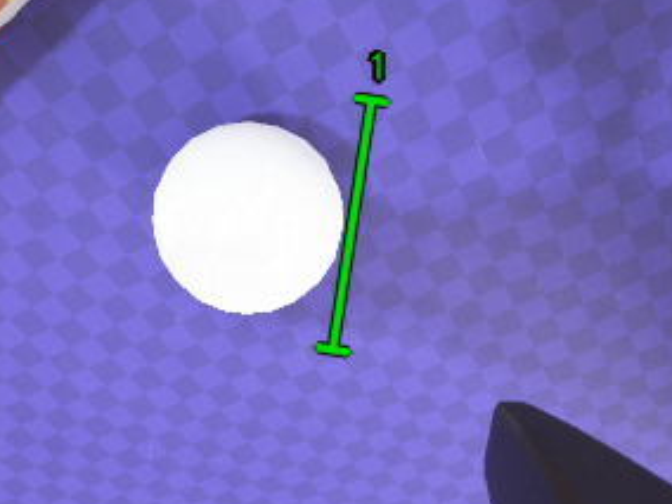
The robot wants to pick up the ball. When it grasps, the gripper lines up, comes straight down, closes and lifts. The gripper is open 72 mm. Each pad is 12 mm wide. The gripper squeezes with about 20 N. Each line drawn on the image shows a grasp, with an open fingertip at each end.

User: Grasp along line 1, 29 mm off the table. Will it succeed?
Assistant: No
